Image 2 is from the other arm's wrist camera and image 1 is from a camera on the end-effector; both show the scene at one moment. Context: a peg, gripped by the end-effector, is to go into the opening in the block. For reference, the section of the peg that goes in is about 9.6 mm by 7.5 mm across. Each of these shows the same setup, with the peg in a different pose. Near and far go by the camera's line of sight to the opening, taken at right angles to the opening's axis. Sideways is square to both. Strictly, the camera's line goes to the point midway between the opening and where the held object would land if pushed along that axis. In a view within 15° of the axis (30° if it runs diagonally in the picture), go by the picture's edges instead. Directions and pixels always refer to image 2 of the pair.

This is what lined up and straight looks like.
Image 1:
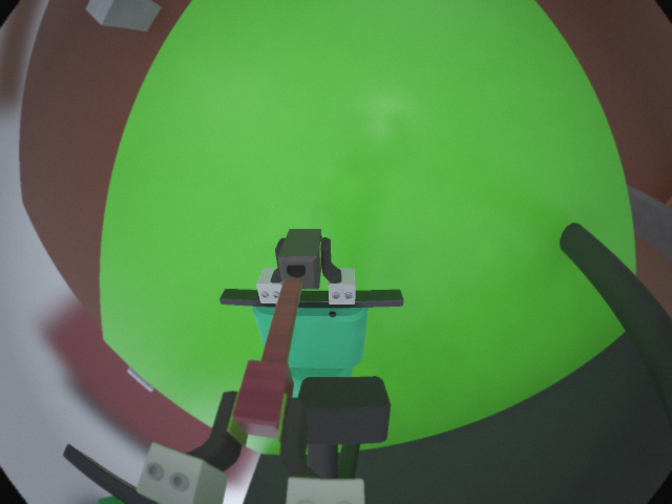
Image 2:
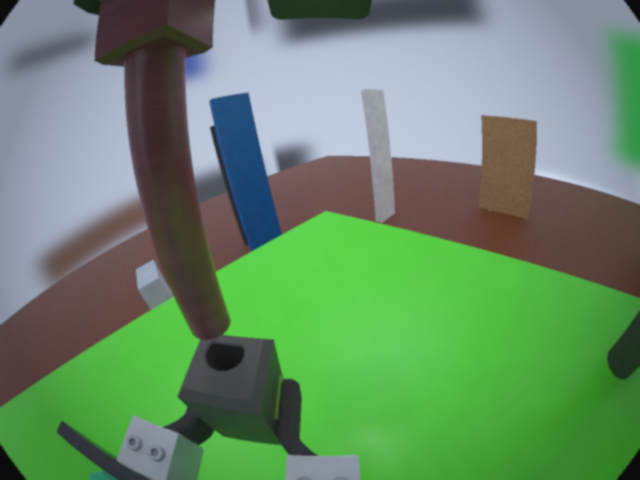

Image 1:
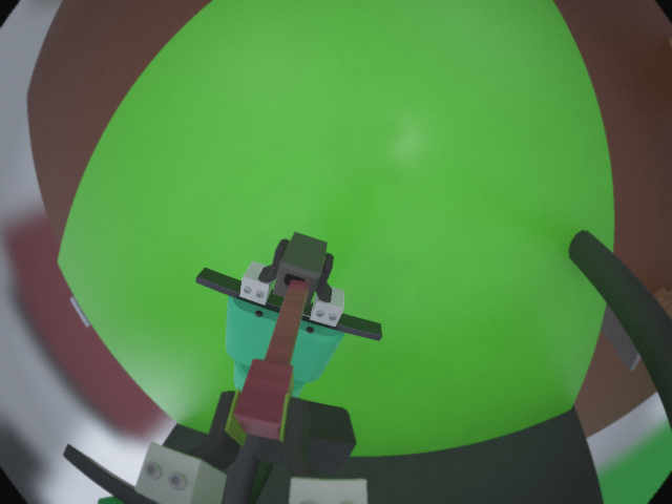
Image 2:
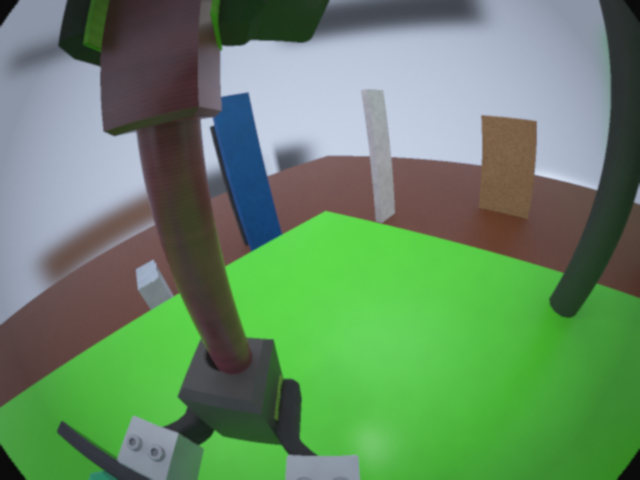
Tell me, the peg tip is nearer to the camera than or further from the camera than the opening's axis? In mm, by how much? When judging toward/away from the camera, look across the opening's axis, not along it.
nearer, 2.7 mm
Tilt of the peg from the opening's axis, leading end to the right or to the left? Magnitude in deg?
0°
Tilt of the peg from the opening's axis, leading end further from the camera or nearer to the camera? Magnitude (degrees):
0°
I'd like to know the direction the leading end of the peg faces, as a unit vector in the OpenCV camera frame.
[0.00, 0.88, 0.47]

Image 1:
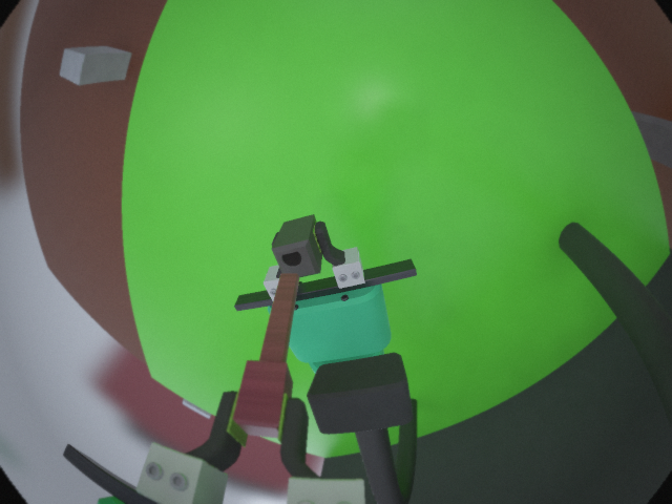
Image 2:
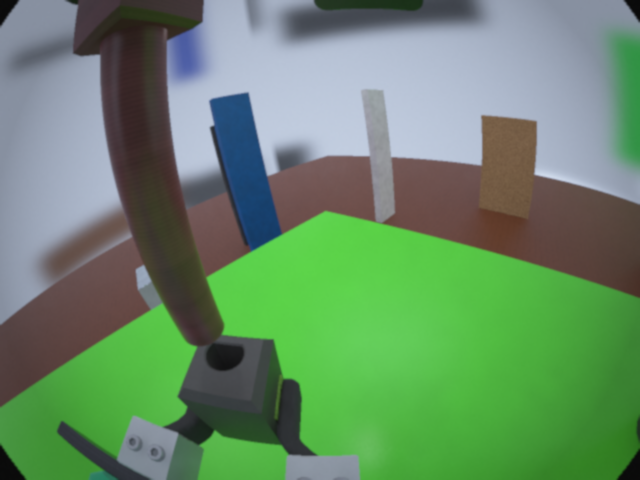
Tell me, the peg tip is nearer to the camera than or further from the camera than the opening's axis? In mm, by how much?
nearer, 2.2 mm
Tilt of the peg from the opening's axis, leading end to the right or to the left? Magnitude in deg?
right, 1°
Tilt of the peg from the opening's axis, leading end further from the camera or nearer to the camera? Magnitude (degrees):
further, 2°
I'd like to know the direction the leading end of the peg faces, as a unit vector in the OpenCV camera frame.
[0.00, 0.86, 0.51]

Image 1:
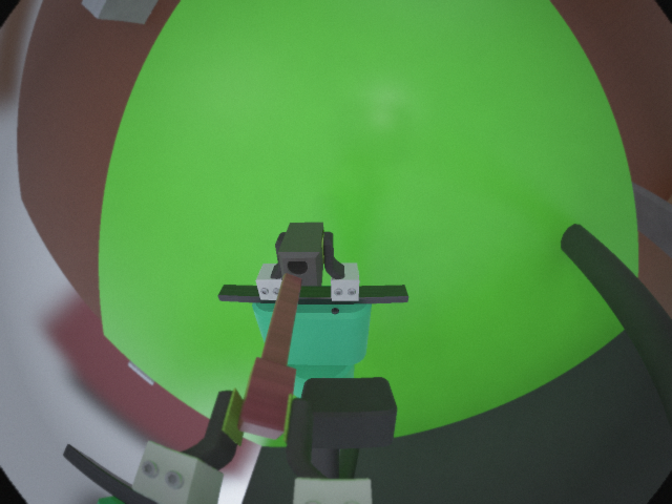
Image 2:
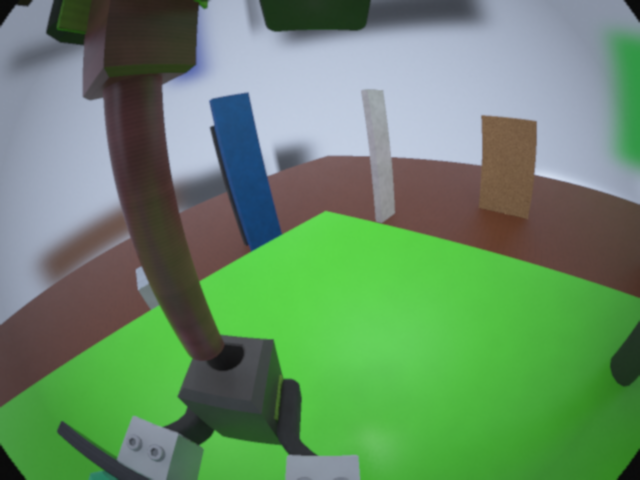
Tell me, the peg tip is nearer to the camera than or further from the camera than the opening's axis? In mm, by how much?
nearer, 0.8 mm
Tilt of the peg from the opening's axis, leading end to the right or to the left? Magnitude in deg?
0°
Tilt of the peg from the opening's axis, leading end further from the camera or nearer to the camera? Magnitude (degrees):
0°
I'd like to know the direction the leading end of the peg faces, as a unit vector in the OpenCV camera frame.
[0.00, 0.88, 0.47]

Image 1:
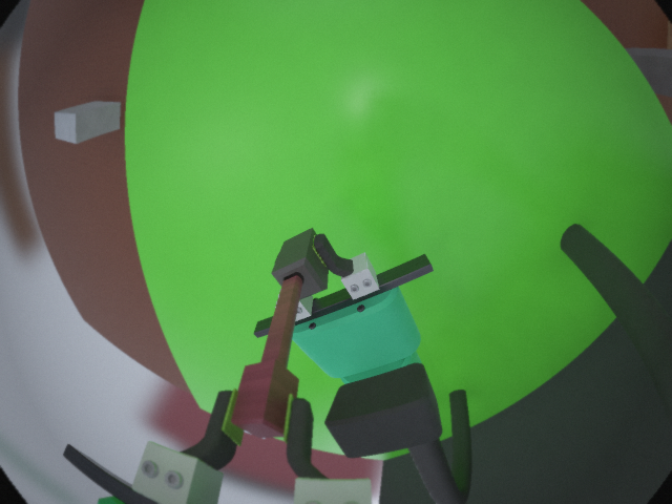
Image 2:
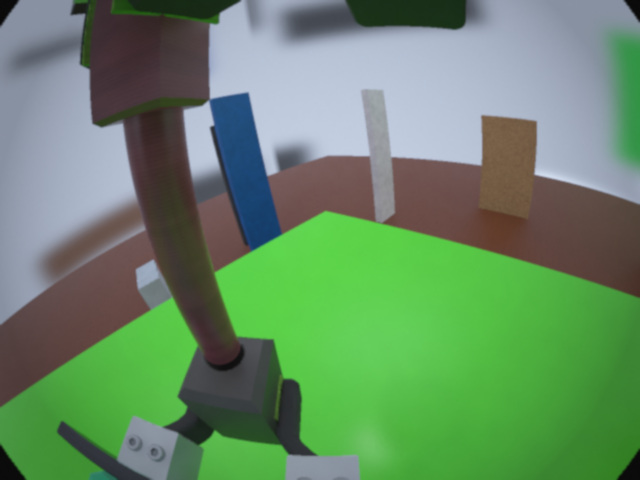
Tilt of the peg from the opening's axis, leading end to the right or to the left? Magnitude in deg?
right, 1°
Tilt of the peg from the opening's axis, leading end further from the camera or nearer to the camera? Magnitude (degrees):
0°
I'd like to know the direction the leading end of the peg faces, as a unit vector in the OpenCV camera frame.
[0.01, 0.88, 0.48]

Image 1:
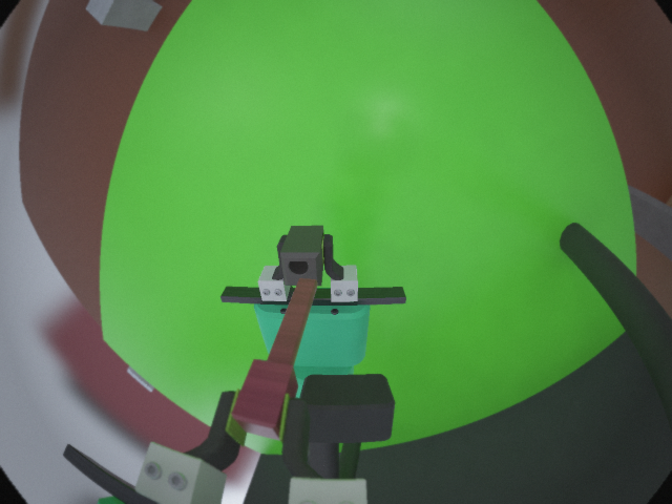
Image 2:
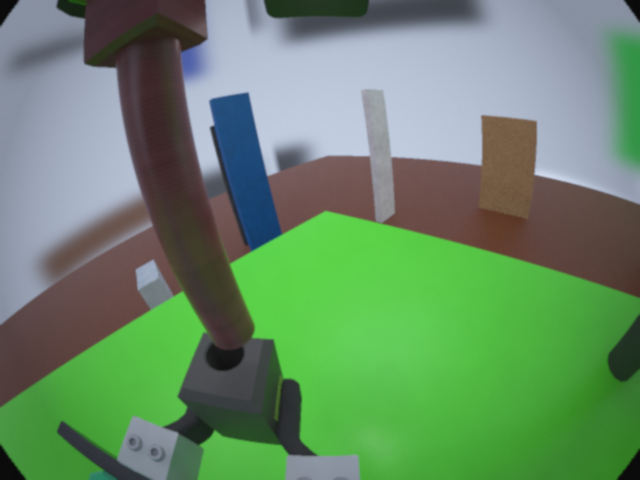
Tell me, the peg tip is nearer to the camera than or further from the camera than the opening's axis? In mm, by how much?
nearer, 5.0 mm
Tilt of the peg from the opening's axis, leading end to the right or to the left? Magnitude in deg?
right, 6°
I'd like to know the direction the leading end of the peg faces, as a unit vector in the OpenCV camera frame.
[0.11, 0.87, 0.47]
